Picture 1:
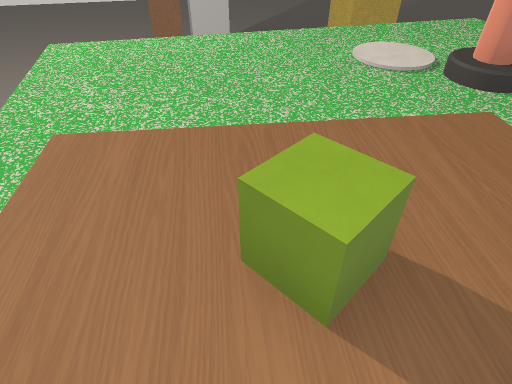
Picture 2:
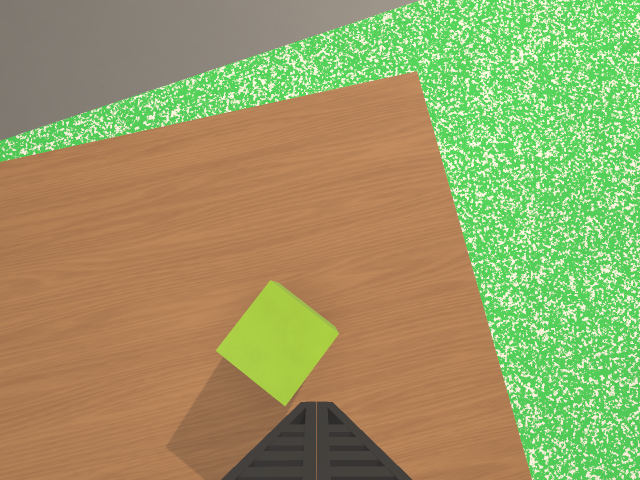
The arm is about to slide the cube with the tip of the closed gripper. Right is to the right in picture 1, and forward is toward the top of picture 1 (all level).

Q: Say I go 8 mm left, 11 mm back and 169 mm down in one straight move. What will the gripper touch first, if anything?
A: The cube
